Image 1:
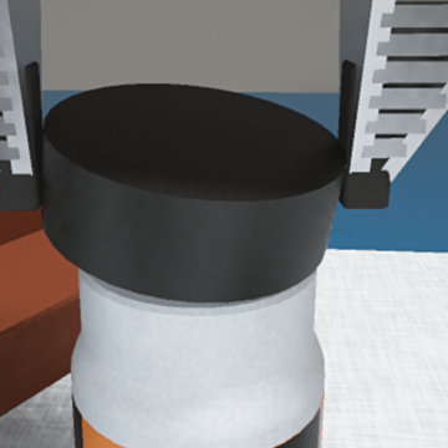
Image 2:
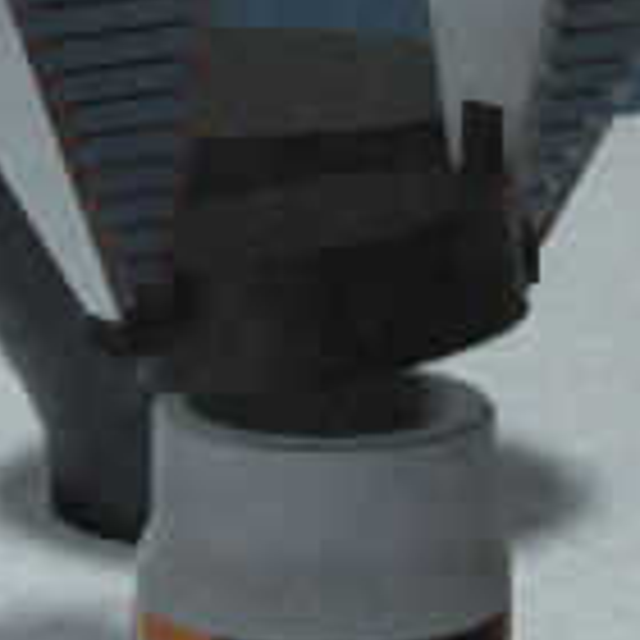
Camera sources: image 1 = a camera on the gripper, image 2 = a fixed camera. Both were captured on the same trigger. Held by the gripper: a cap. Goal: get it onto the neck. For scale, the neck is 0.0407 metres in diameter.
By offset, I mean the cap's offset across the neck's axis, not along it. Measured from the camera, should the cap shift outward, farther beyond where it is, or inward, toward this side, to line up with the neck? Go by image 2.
Inward
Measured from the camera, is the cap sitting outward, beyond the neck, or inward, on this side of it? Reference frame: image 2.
Outward
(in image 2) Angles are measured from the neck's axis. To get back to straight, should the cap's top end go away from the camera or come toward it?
Toward
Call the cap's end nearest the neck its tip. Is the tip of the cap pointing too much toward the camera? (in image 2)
Yes
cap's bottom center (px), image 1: (185, 217)
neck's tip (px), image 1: (197, 252)
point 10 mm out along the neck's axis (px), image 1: (197, 197)
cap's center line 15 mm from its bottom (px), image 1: (195, 134)
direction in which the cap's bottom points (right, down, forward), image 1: [-0.11, 0.91, 0.40]
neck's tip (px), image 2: (324, 400)
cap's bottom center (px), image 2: (334, 342)
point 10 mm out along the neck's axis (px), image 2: (324, 319)
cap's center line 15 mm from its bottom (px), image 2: (311, 221)
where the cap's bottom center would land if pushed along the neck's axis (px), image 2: (333, 396)
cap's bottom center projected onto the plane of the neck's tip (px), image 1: (185, 254)
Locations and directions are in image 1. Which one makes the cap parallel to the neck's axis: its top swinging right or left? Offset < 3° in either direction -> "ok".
left
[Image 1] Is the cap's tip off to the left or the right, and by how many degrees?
The left, 7°
